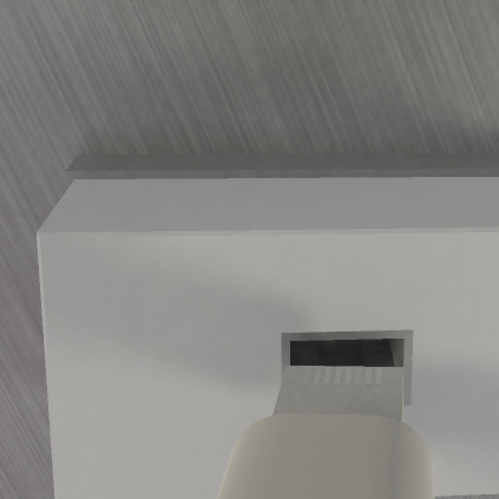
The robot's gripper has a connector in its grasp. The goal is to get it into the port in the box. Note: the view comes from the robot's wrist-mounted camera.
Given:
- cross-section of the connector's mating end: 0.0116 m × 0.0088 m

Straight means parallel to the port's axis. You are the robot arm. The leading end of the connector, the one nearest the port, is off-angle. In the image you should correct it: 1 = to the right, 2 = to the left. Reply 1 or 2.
2
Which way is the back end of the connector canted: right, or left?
It's canted left.
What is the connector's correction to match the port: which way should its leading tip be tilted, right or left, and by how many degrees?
Left, 8 degrees
